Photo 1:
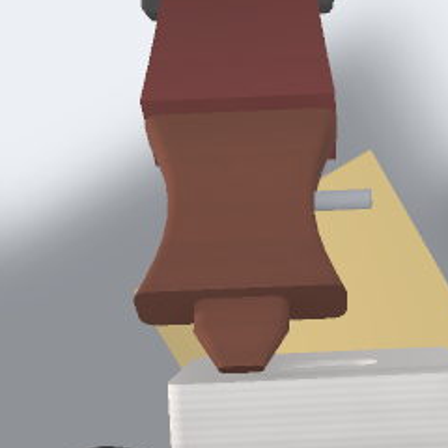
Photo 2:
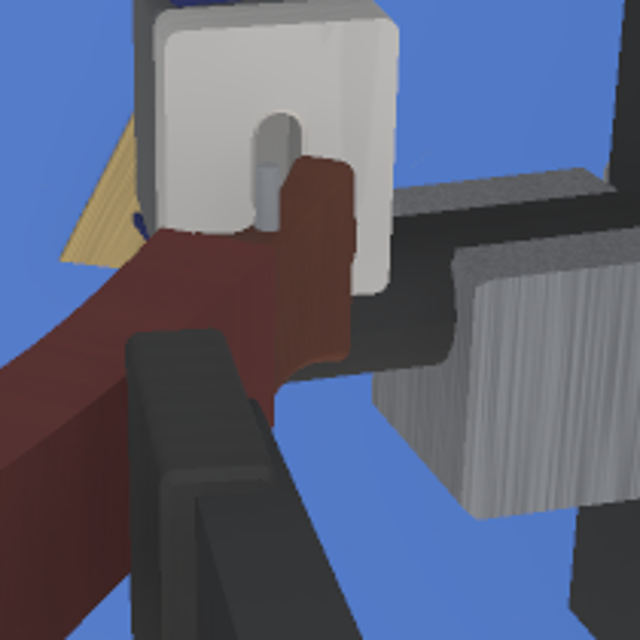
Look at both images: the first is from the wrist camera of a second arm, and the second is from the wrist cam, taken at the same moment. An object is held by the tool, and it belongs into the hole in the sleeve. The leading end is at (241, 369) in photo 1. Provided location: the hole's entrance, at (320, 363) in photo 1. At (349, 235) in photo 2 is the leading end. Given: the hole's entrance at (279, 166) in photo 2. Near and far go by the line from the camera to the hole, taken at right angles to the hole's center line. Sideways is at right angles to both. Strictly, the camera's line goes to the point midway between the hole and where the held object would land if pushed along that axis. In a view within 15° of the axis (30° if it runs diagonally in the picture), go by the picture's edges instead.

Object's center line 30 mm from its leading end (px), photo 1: (242, 71)
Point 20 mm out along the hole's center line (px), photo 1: (309, 109)
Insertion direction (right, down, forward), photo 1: [0.05, 0.99, 0.09]
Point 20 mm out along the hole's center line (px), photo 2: (335, 264)
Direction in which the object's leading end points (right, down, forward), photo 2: [0.58, -0.35, 0.74]
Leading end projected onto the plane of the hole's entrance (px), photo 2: (348, 233)
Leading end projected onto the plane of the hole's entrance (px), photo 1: (241, 375)
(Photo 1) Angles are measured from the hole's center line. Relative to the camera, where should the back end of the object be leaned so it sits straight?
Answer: Toward the camera
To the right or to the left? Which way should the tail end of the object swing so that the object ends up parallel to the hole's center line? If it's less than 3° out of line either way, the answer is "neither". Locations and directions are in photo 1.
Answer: neither
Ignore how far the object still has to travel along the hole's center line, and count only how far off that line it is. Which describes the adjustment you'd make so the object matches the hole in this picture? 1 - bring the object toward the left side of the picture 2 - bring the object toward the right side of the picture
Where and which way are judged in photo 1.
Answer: 2
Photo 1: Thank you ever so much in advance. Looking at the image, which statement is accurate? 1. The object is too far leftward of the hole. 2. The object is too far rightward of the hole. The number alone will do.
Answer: 1
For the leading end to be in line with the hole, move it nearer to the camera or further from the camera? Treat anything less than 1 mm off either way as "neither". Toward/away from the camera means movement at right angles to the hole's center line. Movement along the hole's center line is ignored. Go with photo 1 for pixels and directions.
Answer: Further
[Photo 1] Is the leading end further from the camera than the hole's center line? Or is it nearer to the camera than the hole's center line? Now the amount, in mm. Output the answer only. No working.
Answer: Nearer, 5 mm
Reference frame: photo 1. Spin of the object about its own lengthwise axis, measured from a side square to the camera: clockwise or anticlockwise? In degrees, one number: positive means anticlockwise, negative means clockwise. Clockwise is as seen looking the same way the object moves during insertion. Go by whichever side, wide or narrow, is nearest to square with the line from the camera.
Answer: -5
